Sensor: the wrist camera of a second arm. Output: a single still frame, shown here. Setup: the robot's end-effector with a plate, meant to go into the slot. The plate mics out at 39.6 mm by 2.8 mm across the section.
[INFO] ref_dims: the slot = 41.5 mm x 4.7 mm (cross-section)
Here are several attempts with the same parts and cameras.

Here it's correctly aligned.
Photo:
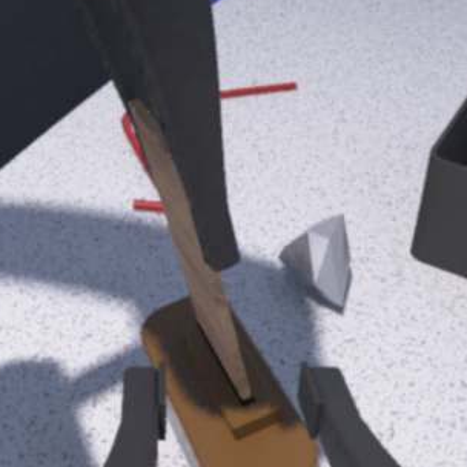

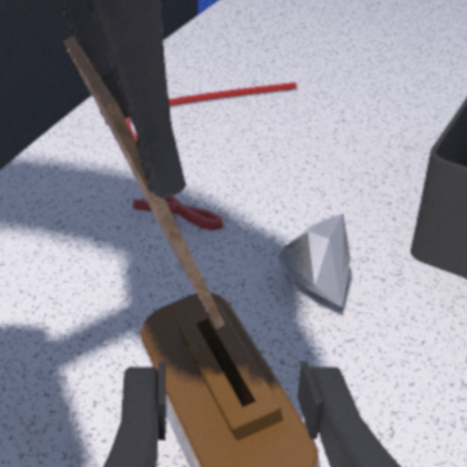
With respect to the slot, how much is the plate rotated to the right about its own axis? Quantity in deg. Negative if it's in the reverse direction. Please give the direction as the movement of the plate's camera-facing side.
-0.6
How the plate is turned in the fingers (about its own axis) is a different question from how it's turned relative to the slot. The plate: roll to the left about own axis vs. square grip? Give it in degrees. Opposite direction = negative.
+1.1
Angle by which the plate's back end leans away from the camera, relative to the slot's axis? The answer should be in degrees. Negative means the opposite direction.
-6.0
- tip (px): x=196, y=284

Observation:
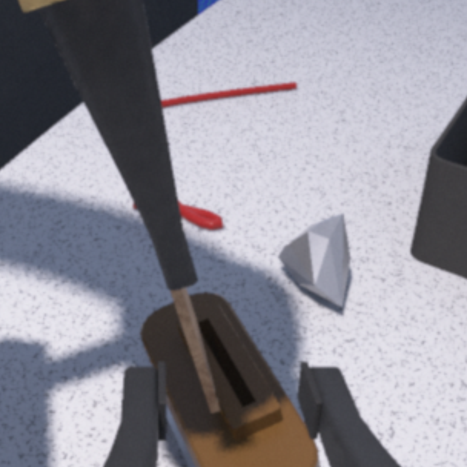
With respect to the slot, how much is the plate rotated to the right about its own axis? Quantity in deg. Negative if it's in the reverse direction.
-10.3
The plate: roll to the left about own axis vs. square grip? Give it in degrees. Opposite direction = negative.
0.0
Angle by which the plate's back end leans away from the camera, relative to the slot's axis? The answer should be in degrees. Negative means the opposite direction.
+0.4
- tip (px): x=204, y=365

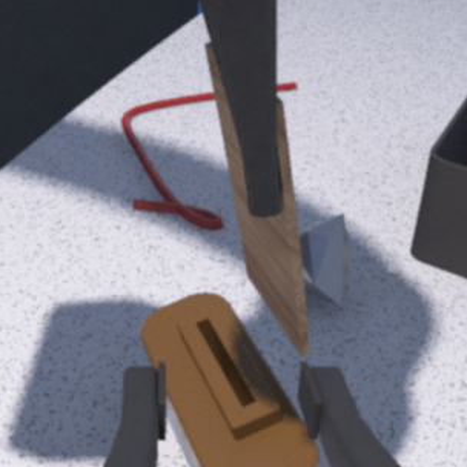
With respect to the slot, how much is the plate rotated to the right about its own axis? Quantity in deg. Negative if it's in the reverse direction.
+0.4
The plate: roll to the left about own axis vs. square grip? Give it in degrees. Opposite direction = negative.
-25.1
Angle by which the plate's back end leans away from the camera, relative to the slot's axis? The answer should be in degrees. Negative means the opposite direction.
-0.9
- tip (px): x=277, y=313

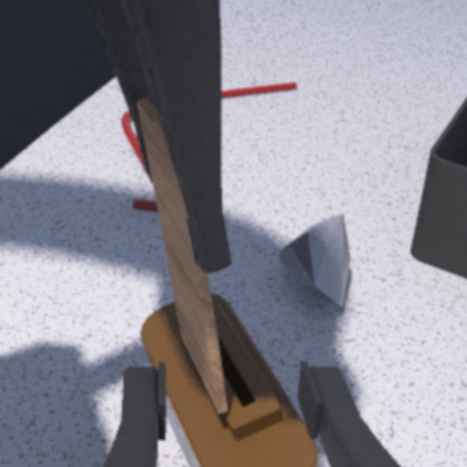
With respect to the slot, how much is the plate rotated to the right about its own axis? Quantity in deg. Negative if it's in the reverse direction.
-2.1
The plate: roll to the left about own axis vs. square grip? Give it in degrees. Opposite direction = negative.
+0.3
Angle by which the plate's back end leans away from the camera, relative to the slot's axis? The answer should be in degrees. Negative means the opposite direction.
+5.6
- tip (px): x=203, y=371

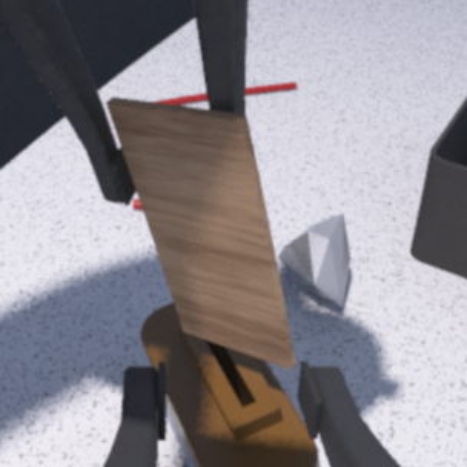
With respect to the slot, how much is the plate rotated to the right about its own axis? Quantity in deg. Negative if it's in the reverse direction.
+35.0
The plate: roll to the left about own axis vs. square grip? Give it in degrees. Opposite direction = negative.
+17.7
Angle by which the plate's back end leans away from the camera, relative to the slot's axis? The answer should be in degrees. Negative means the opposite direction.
0.0
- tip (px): x=237, y=347
